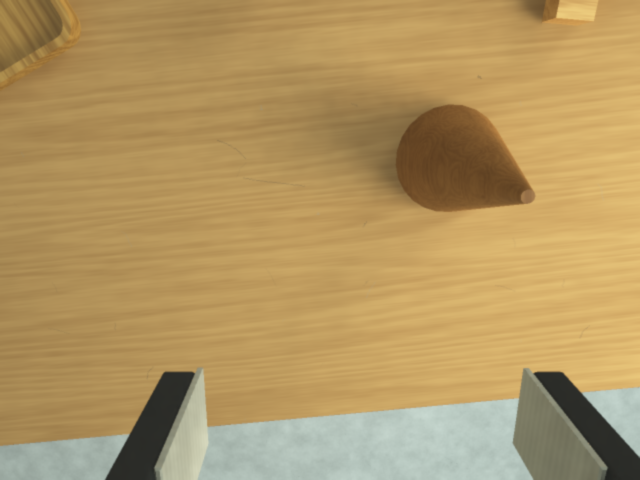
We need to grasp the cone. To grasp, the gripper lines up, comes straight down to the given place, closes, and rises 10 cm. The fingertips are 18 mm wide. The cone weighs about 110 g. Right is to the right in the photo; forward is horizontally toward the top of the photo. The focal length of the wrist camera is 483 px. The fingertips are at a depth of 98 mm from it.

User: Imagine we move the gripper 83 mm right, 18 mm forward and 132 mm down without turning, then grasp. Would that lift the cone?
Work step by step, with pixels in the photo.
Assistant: Open fingertips: (448, 193) and (586, 194)
Their height above the table: 114 mm
Way in: clear.
The fingers overlap it by 13 mm from their tips.
Width at the pads: 12 mm
Once gripped, the pads press on it about 15° from head-on.
Weight: about 110 g
Center of mass: (464, 166), 0 mm horizontally from the middle of where it's gripped
The pads can hold that.
Answer: Yes

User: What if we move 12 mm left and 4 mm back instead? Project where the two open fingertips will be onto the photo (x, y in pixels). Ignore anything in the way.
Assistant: (149, 423) and (458, 423)

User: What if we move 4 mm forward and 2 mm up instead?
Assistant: (202, 395) and (524, 395)

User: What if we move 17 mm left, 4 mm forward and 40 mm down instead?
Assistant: (174, 304) and (400, 305)

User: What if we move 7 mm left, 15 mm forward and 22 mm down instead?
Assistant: (193, 295) and (459, 296)
